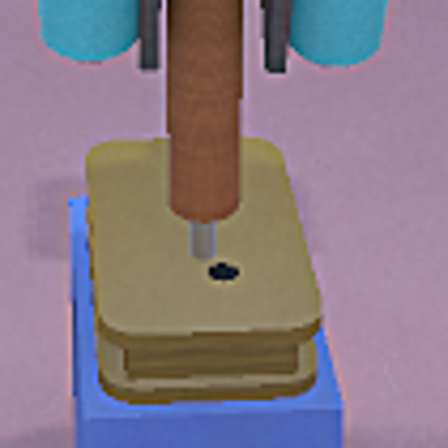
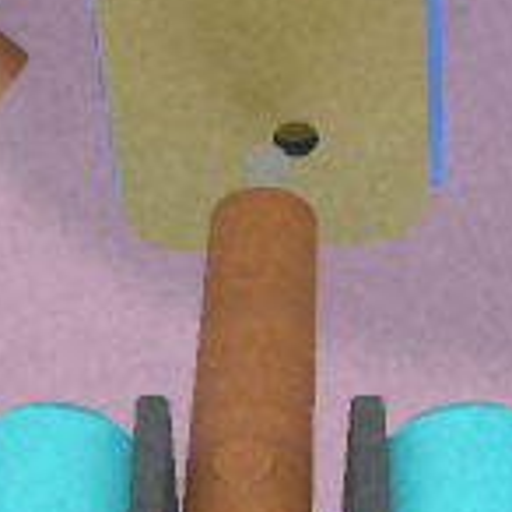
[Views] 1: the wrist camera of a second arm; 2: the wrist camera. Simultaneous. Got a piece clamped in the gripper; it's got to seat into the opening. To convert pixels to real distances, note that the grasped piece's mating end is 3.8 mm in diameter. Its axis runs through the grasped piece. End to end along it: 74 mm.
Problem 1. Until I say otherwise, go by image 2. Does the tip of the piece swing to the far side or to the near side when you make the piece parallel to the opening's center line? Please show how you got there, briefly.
If it were straight, the piece would be seen about 36° from end-on
It's seen about 43° from end-on
Its rear end leans 43 - 36 = 7° to the far side, so its tip points to the near side
Answer: Far side
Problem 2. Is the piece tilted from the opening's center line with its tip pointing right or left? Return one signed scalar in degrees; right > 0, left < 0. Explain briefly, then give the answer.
Tip at (267, 157)
30 mm back along its center line: (253, 405)
If it were straight, that would be at (264, 378)
The difference has a component of 11.0 px left
At about 12.89 px/mm, that's 11.0 / 12.89 = 0.9 mm
Its rear end leans asin(0.9 / 30) = 2° that way, so its tip points right
Answer: +2
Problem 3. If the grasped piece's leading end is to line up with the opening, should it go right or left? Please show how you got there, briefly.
Tip at (267, 157), opening at (295, 139)
Gap along the axis ≈ 3.2 mm
Pushed straight in, it lands at (267, 138)
Its miss has a component of 28.5 px left
Scale that way ≈ 10.5 px/mm
Offset = 28.5 / 10.5 = 2.7 mm
Answer: Right
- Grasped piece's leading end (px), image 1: (204, 252)
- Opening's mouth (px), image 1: (223, 272)
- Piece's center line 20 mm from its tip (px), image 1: (204, 132)
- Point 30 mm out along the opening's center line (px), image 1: (230, 76)
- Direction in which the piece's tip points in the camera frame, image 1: [0.00, 0.78, 0.63]
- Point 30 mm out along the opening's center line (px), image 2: (299, 352)
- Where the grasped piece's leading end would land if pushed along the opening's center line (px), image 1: (203, 271)
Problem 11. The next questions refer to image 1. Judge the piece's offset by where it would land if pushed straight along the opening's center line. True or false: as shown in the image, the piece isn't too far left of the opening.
False
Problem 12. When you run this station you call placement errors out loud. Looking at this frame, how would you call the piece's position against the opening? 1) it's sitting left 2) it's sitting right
1
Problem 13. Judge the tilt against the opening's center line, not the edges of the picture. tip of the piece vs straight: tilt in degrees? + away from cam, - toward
+6°
